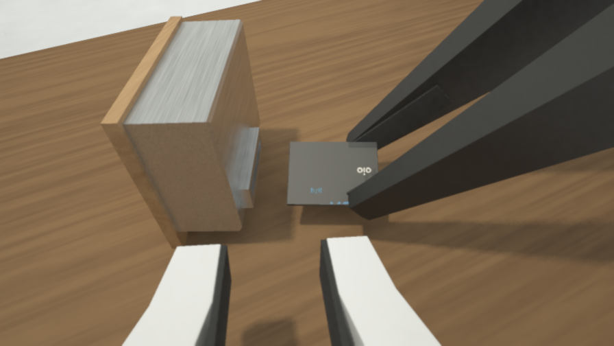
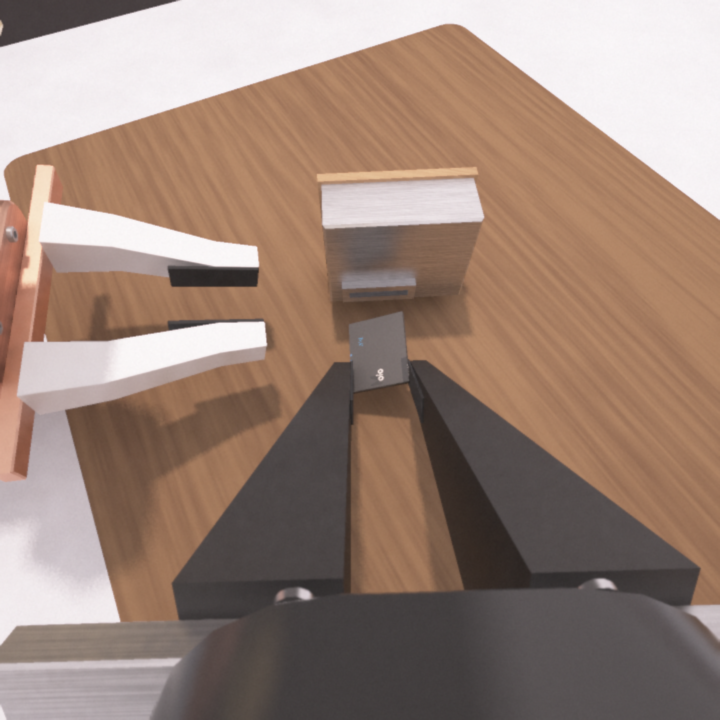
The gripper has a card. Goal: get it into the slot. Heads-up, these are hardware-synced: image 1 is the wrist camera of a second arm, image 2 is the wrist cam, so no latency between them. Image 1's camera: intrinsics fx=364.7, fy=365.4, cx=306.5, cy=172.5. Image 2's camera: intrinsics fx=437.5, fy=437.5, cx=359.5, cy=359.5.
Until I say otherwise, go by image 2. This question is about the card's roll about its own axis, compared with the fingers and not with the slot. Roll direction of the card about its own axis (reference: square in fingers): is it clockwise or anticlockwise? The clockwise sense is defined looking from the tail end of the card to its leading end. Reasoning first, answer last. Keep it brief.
Across its leading end, its midline runs from (349, 325) to (402, 312)
Square in the fingers, that would run from (347, 319) to (403, 317)
So it's rolled about 22° anticlockwise
=> Anticlockwise

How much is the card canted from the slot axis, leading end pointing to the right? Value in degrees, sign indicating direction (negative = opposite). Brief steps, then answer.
Leading end at (375, 318)
30 mm back along its center line: (379, 383)
If it were straight, that would be at (381, 382)
The difference has a component of 1.8 px to the left
At about 2.54 px/mm, that's 1.8 / 2.54 = 0.7 mm
Its tail end leans asin(0.7 / 30) = 1° that way, so its leading end points to the right
=> 1

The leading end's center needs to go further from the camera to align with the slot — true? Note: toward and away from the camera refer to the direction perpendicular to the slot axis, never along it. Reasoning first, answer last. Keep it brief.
Image 2: leading end at (375, 318), slot at (378, 293)
Image 1: leading end at (288, 172), slot at (256, 165)
Let g be the gap along the axis, d the offset away from image 2's camera, and s the offset to the right in image 2
s ≈ -2.3 mm
In image 2 it looks 10.3 mm out along the axis: 0.8 g + 0.6 d = 10.3
In image 1 it looks 2.9 mm across the axis (down is positive): 0.65 d - 0.76 s = 2.9
Solving: g = 11.5 mm, d = 1.8 mm
=> No

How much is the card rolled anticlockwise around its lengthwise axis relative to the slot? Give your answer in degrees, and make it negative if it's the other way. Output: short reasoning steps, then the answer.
Across its leading end, its midline runs from (349, 325) to (402, 312)
Matched to the slot, that would run from (347, 319) to (403, 317)
So it's rolled about 22° anticlockwise
=> 22

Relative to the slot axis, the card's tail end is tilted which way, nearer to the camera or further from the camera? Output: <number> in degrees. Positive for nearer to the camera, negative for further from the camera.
-1
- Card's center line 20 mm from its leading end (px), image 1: (344, 173)
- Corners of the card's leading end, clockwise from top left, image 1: (289, 141), (290, 144), (287, 205), (286, 203)
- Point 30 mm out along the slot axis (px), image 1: (339, 163)
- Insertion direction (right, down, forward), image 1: [-1.00, 0.02, 0.05]
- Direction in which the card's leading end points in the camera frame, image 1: [-1.00, -0.01, 0.05]
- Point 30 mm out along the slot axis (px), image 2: (384, 354)
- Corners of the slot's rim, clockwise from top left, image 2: (349, 292), (408, 289), (407, 294), (349, 297)
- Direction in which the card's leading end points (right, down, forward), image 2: [-0.04, -0.89, 0.46]
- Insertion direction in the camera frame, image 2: [-0.06, -0.88, 0.48]
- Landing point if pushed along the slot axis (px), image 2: (373, 296)
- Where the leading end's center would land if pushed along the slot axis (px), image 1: (256, 173)
